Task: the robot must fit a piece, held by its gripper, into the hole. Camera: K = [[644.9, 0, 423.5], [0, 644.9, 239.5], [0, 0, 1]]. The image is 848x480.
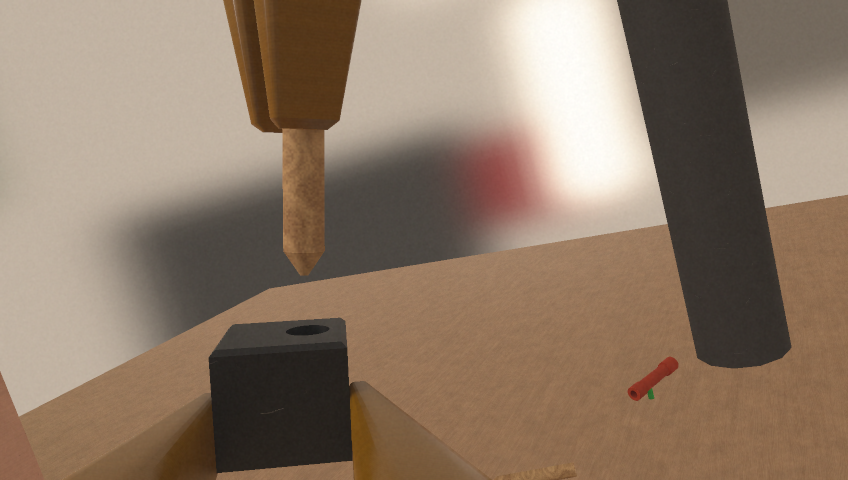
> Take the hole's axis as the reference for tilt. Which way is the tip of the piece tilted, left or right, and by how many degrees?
Left, 3 degrees
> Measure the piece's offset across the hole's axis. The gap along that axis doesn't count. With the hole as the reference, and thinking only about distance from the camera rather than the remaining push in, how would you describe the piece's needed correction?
Closer to the camera
